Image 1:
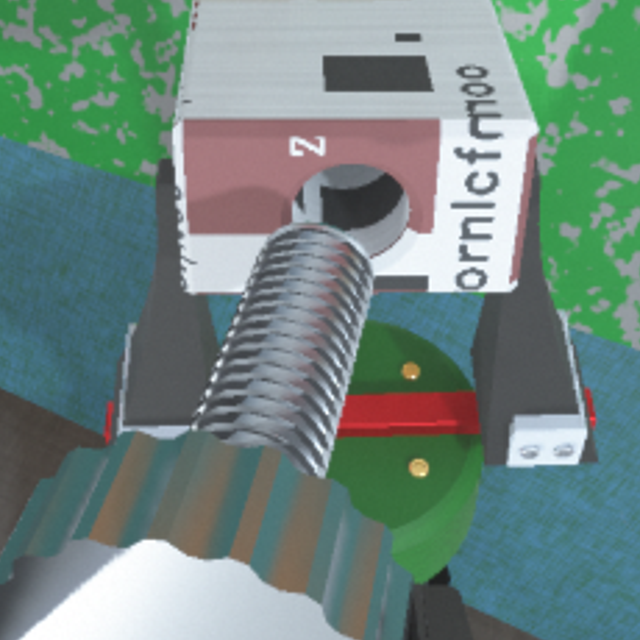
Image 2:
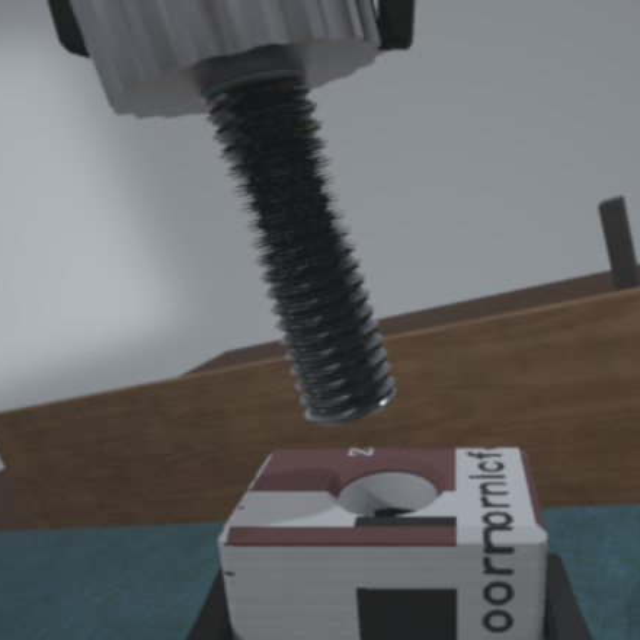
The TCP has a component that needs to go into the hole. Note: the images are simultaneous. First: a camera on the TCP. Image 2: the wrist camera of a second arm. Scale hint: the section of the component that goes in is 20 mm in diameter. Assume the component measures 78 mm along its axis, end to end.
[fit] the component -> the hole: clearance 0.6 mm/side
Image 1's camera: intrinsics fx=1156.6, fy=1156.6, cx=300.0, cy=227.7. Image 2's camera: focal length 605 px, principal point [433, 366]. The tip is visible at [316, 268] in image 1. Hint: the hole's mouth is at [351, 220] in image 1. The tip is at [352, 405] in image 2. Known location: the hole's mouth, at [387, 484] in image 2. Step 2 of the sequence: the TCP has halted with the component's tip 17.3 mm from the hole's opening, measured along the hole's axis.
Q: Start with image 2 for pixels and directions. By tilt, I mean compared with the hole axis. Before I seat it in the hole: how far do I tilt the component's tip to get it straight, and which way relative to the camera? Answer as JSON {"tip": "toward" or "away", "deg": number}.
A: {"tip": "away", "deg": 2}
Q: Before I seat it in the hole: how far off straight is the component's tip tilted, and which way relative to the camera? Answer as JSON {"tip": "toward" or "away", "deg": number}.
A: {"tip": "toward", "deg": 2}
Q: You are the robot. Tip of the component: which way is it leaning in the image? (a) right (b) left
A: a
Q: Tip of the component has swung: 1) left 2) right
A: 2
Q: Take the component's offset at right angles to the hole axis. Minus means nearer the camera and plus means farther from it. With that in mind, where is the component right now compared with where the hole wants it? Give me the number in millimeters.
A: +3.3 mm
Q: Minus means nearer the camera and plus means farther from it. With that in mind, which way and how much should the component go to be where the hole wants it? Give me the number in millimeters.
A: -3.3 mm
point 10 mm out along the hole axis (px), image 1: [354, 253]
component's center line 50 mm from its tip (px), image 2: [276, 157]
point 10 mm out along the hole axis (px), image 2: [385, 441]
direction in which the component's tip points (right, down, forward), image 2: [0.24, 0.92, 0.30]
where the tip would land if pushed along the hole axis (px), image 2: [357, 479]
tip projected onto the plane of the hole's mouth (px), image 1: [313, 210]
